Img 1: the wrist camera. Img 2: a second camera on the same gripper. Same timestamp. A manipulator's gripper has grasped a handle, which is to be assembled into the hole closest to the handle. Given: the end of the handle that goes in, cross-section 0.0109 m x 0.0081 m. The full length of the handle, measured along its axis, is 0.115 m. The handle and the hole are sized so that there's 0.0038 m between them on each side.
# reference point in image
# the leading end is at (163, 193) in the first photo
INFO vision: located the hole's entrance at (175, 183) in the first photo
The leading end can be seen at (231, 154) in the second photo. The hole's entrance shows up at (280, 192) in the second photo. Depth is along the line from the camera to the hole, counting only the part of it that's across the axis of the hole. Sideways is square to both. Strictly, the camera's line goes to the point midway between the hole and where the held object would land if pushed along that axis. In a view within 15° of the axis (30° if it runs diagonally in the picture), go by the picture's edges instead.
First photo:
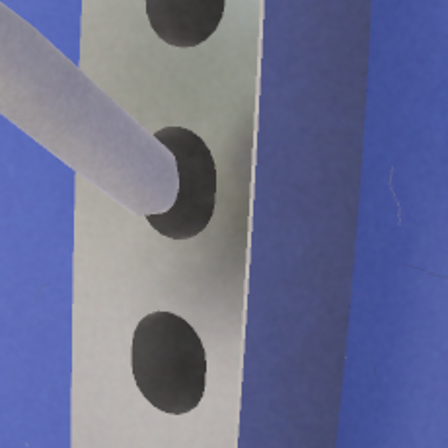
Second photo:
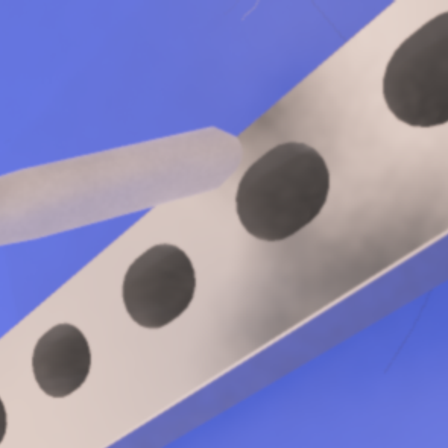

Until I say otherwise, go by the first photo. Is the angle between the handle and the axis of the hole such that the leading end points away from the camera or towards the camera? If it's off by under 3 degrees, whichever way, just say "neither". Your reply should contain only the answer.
Away

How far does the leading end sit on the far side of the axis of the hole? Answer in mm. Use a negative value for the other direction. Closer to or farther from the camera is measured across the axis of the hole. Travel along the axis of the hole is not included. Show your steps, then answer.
The first photo: leading end at (163, 193), hole at (175, 183)
The second photo: leading end at (231, 154), hole at (280, 192)
Let g be the gap along the axis, d the offset away from the first photo's camera, and s the offset downward in the first photo
s ≈ 1.1 mm
In the first photo it looks 2.0 mm out along the axis: 0.6 g + 0.8 d - 0.01 s = 2.0
In the second photo it looks 10.0 mm out along the axis: 0.45 g - 0.85 d - 0.29 s = 10.0
Solving: g = 11.5 mm, d = -6.1 mm
Answer: -6.1

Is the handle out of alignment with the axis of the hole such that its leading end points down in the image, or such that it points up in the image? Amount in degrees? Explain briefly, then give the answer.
Leading end at (163, 193)
30 mm back along its center line: (38, 89)
If it were straight, that would be at (15, 221)
The difference has a component of 126.9 px up in the image
At about 8.15 px/mm, that's 126.9 / 8.15 = 15.6 mm
Its tail end leans asin(15.6 / 30) = 31° that way, so its leading end points down in the image
Answer: Down, 31 degrees

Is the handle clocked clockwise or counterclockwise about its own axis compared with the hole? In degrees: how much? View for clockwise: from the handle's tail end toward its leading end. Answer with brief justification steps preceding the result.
Across its leading end, its midline runs from (157, 213) to (169, 173)
Matched to the hole, that would run from (155, 213) to (171, 173)
So it's rolled about 7° counterclockwise
Answer: Counterclockwise, 7 degrees
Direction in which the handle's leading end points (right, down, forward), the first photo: [0.49, 0.49, 0.72]
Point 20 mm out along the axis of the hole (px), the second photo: (225, 172)
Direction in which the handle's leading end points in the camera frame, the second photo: [0.85, -0.33, 0.42]
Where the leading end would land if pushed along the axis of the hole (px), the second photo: (261, 166)
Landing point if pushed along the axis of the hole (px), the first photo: (207, 184)
